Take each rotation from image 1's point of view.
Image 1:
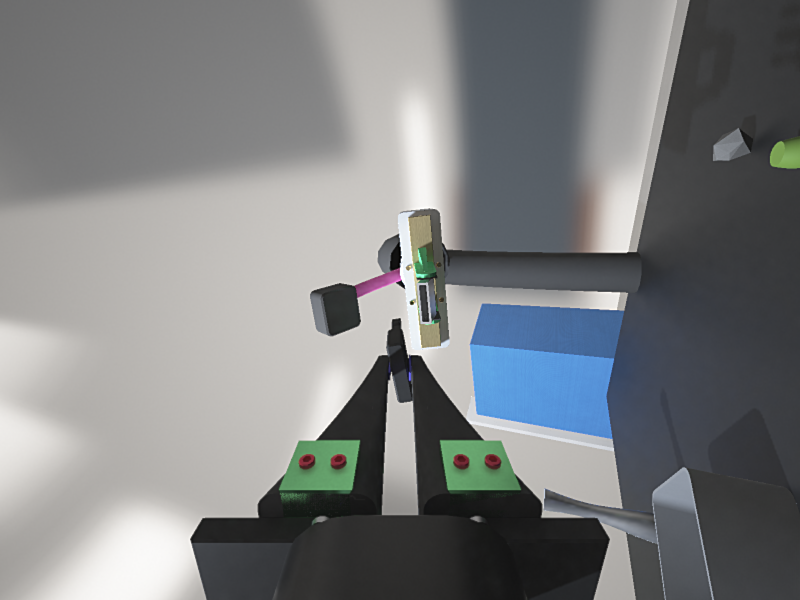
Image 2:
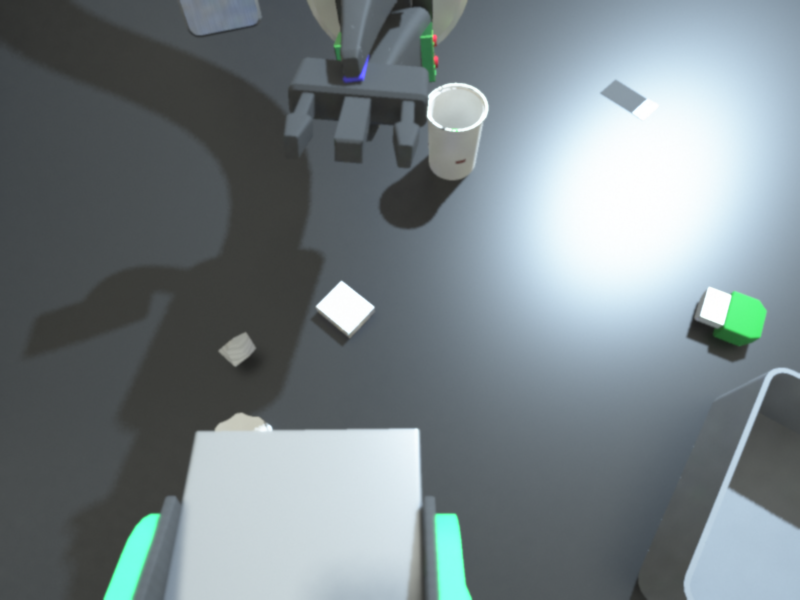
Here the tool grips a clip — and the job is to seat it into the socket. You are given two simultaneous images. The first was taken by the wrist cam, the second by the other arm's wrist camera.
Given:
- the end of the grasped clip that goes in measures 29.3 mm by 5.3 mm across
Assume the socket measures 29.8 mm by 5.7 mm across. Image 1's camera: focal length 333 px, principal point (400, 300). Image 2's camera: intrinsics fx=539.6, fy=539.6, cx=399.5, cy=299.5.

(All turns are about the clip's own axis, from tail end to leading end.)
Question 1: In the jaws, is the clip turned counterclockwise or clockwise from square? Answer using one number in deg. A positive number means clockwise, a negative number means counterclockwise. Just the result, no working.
-10
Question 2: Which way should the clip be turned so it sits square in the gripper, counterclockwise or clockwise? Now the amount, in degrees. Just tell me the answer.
10 deg clockwise
